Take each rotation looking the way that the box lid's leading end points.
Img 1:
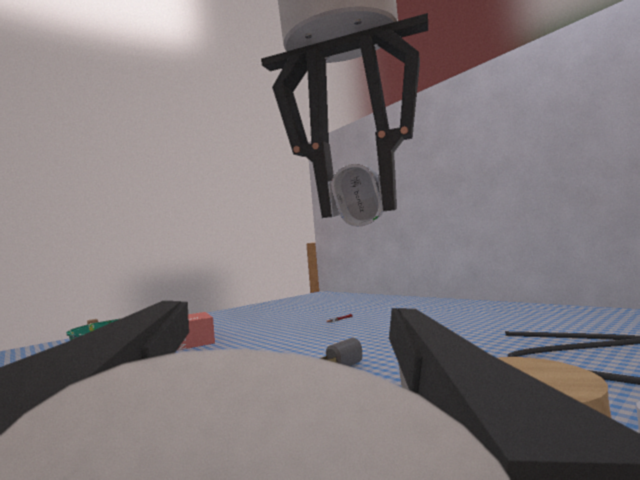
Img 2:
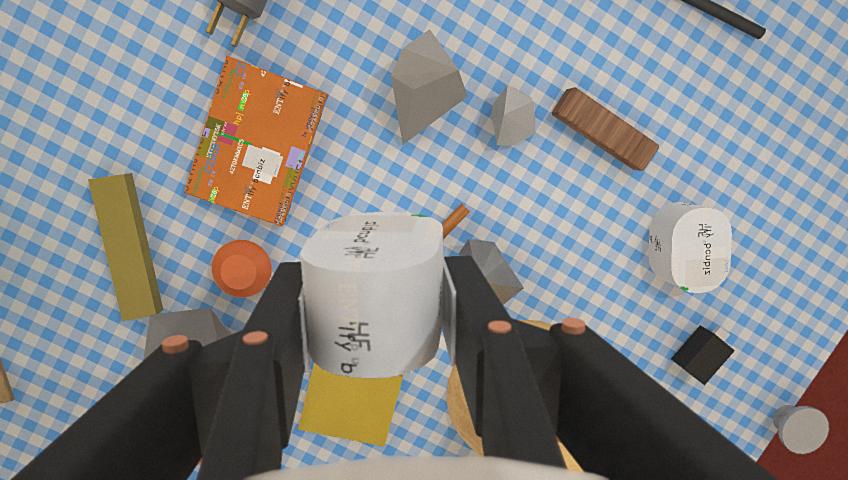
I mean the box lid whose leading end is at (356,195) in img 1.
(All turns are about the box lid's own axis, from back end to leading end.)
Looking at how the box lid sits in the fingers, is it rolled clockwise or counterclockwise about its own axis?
Clockwise
